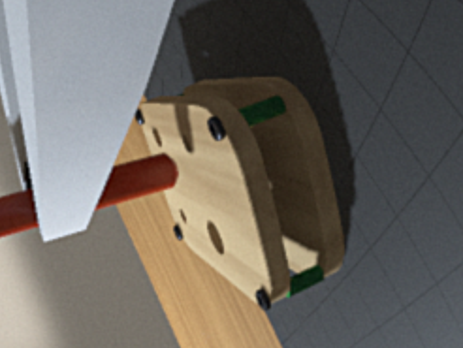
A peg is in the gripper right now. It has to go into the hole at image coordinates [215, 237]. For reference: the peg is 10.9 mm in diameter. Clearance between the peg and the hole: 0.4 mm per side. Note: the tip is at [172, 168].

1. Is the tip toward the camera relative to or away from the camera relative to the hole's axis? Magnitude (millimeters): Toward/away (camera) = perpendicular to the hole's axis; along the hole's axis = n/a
toward, 6 mm
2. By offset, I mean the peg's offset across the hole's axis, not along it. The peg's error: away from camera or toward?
Toward the camera.
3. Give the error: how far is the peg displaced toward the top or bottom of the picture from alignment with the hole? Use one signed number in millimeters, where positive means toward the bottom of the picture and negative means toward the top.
-24 mm
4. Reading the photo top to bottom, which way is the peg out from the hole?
Toward the top
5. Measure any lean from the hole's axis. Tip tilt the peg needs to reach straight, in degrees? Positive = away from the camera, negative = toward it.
-10°
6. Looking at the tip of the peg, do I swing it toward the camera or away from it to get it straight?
Toward
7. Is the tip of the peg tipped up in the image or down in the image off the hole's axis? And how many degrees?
down, 5°
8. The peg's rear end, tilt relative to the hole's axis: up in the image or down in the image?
up
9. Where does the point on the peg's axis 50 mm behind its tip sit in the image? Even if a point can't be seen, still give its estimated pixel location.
[9, 214]
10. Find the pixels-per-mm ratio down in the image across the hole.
3.2
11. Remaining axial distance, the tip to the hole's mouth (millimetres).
6 mm
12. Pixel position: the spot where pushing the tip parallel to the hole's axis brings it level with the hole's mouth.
[190, 162]
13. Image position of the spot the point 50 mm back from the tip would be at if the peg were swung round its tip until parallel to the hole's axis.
[15, 231]
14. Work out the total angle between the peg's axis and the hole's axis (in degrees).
11°
